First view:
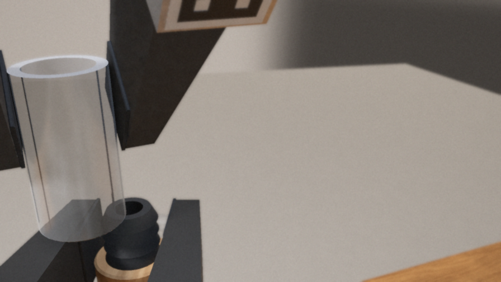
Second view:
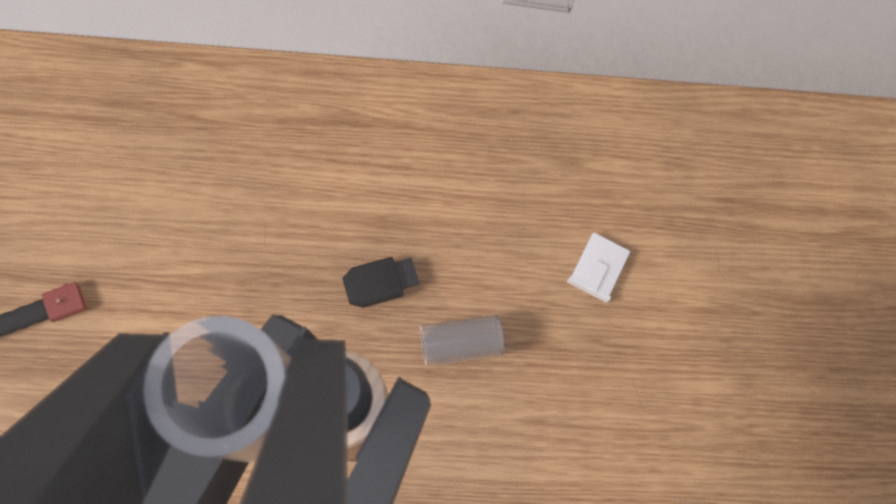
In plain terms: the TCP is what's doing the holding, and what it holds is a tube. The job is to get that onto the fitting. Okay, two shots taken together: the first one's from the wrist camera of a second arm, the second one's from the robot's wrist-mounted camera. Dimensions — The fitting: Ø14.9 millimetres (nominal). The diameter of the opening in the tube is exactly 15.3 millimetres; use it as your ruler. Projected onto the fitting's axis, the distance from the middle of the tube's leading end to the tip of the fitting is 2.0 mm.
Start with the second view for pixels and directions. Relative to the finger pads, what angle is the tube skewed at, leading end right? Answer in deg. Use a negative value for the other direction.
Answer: 0
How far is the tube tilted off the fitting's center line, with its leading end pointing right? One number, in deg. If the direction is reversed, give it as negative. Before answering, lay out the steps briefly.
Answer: Leading end at (265, 407)
30 mm back along its center line: (227, 390)
If it were straight, that would be at (229, 387)
The difference has a component of 1.5 px left
At about 6.58 px/mm, that's 1.5 / 6.58 = 0.2 mm
Its rear end leans asin(0.2 / 30) = 0° that way
Answer: 0
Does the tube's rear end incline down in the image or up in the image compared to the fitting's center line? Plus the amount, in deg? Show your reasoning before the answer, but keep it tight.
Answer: Leading end at (265, 407)
30 mm back along its center line: (227, 390)
If it were straight, that would be at (229, 387)
The difference has a component of 2.7 px down in the image
At about 6.59 px/mm, that's 2.7 / 6.59 = 0.4 mm
Its rear end leans asin(0.4 / 30) = 1° that way, so its leading end points up in the image
Answer: Down, 1°
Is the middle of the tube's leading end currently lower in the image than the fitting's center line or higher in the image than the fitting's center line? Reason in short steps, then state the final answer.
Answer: Leading end at (265, 407), fitting at (329, 390)
Gap along the axis ≈ 2.0 mm
Pushed straight on, it lands at (266, 408)
Its miss has a component of 19.0 px down in the image
Scale that way ≈ 5.31 px/mm
Offset = 19.0 / 5.31 = 3.6 mm
Answer: Lower
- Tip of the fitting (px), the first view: (128, 207)
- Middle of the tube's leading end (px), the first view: (83, 218)
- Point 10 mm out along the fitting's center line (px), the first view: (124, 173)
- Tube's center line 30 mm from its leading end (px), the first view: (64, 100)
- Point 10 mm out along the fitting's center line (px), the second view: (323, 383)
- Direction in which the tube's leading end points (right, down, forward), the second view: [-0.02, 0.27, 0.96]
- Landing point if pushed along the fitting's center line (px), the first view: (84, 225)
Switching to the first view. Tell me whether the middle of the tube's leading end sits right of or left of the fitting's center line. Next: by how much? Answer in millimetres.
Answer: Left, 11.0 mm
